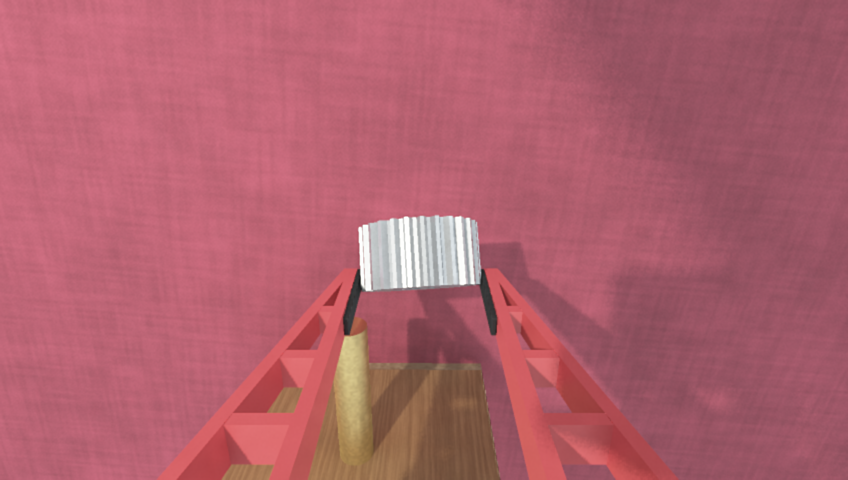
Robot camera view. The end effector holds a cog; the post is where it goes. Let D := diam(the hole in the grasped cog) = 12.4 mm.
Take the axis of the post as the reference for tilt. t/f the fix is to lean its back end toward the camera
true

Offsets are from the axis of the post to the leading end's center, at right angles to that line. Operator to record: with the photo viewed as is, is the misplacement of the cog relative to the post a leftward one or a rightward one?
Rightward

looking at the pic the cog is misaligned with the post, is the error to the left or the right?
to the right

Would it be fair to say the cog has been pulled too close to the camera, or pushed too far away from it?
pulled
